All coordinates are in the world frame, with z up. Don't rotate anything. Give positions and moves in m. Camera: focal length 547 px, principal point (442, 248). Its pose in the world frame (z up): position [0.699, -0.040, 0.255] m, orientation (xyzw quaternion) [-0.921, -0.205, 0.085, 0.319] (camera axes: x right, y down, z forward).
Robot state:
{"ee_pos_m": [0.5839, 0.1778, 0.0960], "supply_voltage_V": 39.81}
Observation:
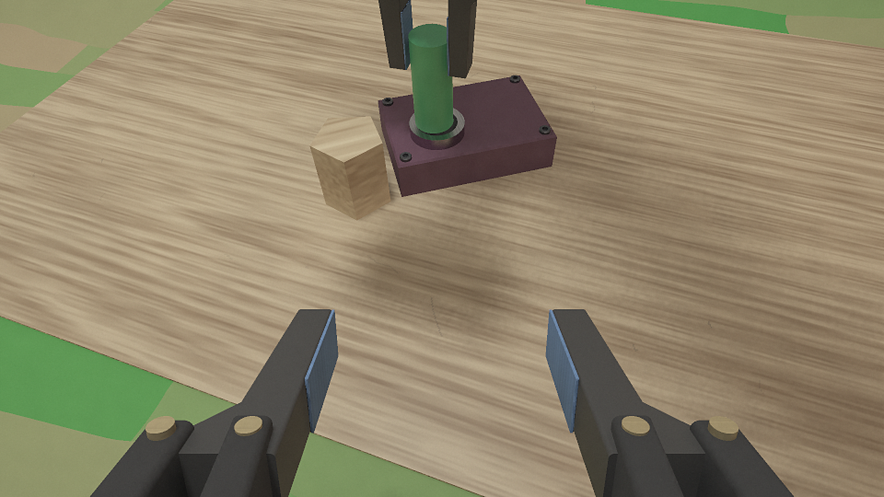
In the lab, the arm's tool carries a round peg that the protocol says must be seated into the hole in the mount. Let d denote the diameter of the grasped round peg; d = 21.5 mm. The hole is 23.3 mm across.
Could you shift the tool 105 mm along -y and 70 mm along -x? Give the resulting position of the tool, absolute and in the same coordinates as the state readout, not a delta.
[0.5139, 0.0728, 0.0960]

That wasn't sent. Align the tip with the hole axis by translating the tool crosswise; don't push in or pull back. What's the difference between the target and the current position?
[0.0012, 0.0008, 0.0000]

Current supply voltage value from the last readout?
39.81 V
